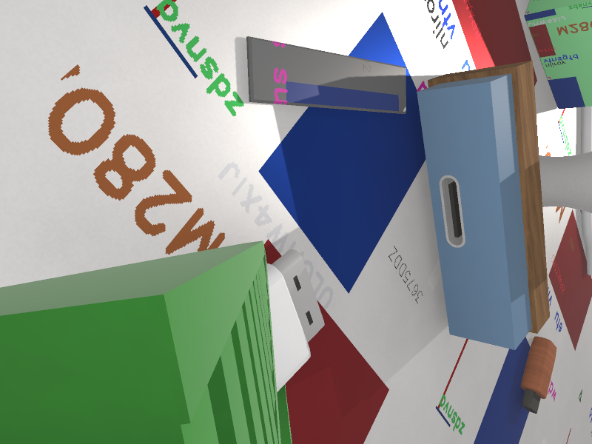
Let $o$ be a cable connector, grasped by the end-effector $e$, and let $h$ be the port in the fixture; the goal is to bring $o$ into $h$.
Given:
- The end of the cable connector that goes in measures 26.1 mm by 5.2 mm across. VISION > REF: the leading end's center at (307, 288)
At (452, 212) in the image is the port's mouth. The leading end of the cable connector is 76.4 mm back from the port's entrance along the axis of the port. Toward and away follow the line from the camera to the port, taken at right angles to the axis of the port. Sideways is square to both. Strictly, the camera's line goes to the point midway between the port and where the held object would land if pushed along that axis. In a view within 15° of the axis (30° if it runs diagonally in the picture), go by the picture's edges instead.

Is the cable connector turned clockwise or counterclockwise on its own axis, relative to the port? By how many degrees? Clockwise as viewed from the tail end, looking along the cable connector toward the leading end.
1 deg clockwise

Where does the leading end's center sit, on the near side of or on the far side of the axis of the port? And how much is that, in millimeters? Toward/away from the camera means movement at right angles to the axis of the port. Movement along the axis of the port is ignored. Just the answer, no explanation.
0.1 mm to the far side

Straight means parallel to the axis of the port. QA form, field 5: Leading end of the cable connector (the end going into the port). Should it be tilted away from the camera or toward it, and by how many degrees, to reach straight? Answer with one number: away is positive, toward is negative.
5°

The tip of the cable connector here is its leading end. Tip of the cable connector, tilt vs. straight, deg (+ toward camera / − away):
5°

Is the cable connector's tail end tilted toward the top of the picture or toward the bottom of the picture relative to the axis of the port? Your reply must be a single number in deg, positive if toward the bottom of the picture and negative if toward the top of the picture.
7

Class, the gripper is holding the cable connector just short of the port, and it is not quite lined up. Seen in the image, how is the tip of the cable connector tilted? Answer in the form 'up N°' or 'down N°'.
up 7°

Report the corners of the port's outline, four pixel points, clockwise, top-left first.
(441, 178), (455, 178), (463, 245), (449, 244)

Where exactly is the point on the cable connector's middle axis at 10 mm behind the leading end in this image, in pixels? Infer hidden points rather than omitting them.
(283, 310)

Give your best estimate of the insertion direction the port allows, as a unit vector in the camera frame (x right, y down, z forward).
[0.68, -0.35, 0.65]

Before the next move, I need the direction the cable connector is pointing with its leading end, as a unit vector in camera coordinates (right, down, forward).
[0.64, -0.49, 0.60]

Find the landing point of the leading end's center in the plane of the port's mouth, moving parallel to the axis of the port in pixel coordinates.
(442, 199)

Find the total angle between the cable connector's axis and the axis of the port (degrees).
9
